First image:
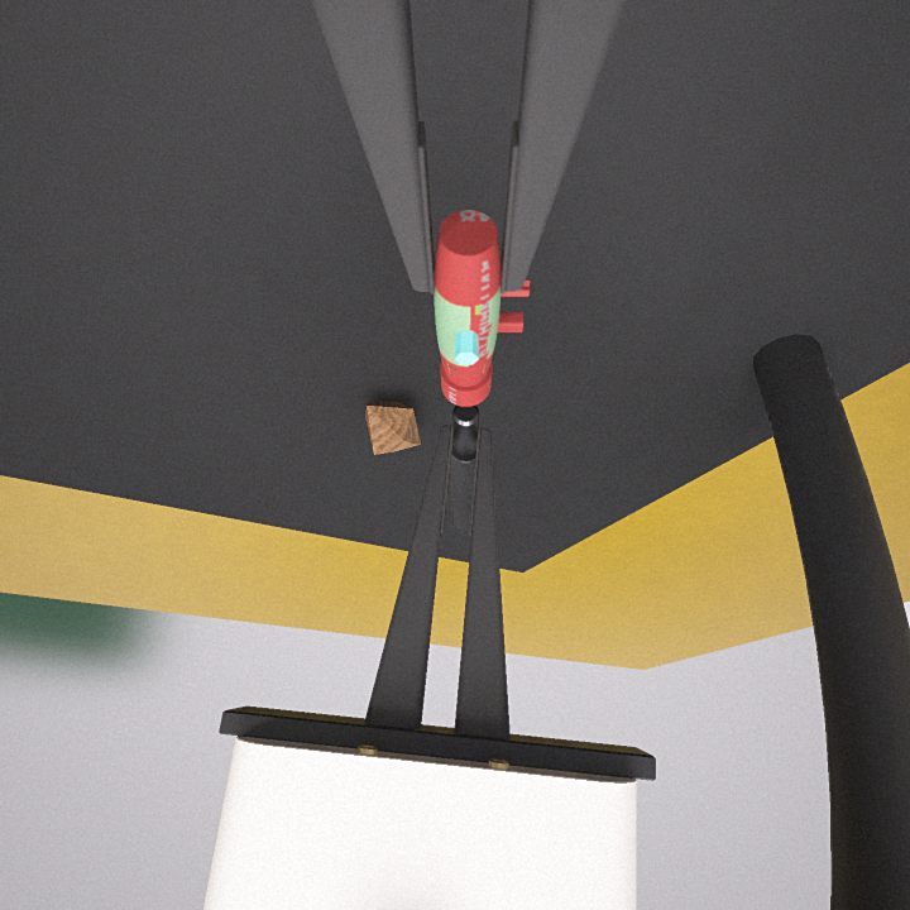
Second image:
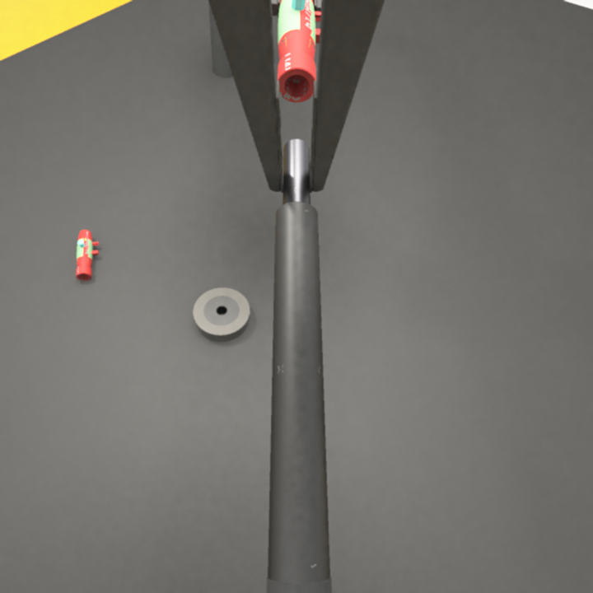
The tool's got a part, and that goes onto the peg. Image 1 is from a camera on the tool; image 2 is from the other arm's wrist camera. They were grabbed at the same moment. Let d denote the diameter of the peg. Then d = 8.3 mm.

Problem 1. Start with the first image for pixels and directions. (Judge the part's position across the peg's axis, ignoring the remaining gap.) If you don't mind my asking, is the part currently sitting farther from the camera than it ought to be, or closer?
closer
